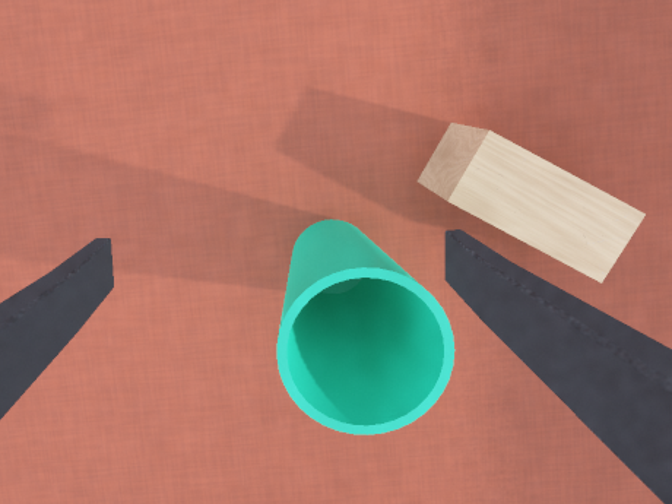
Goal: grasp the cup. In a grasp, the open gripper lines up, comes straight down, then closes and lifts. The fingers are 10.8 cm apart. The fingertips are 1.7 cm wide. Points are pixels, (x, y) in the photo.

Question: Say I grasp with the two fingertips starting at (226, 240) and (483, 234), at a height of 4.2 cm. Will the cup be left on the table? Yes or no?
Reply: Yes
